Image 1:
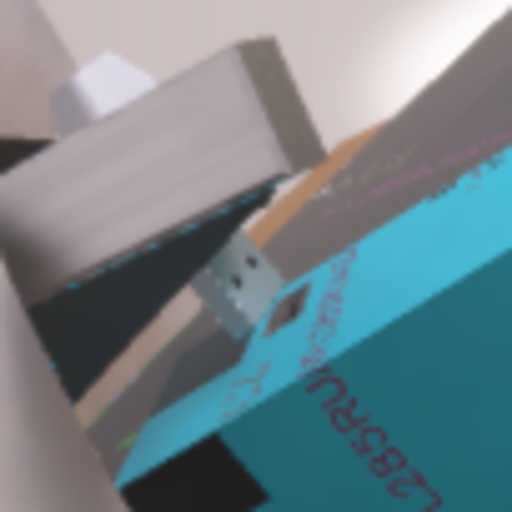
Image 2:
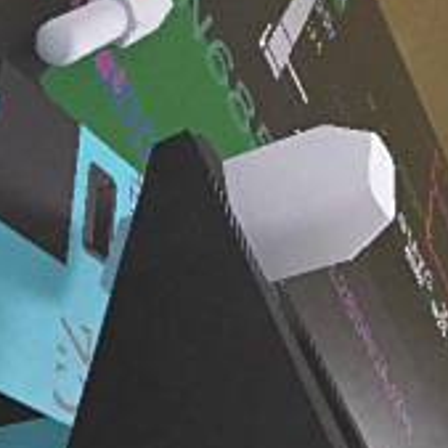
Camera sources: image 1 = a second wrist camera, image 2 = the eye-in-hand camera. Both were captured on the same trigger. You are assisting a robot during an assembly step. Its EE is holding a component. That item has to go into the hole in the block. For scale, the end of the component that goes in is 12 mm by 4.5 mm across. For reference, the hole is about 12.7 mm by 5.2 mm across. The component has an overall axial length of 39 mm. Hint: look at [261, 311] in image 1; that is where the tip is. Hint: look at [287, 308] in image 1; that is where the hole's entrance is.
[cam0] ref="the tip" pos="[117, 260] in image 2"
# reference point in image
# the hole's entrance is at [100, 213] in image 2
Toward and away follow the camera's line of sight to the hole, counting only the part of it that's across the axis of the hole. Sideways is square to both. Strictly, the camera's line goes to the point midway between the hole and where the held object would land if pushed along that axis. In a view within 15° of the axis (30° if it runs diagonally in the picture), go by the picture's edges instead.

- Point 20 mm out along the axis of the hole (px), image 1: [203, 192]
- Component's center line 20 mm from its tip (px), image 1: [166, 193]
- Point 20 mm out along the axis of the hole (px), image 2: [222, 175]
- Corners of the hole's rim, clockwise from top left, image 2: [93, 167], [113, 183], [107, 260], [85, 245]
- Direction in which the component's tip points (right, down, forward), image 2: [-0.83, 0.35, 0.44]
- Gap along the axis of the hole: 4 mm
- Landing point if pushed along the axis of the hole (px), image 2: [95, 267]
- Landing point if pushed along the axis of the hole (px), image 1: [278, 333]

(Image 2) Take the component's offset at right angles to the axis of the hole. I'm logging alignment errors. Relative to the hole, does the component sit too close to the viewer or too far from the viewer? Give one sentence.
It sits too close to the viewer.

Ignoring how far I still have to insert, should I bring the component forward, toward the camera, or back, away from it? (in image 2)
I should bring it back.

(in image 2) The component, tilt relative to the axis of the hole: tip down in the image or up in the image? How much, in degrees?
Down, 2 degrees

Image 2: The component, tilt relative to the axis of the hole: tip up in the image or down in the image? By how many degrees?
Down, 2 degrees

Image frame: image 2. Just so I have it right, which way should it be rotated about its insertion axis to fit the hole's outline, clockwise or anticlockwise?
Anticlockwise

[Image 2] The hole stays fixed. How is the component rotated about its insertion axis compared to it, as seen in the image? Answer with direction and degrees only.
clockwise 16 degrees

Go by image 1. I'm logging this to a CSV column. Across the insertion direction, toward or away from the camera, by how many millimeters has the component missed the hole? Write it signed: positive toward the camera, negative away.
8
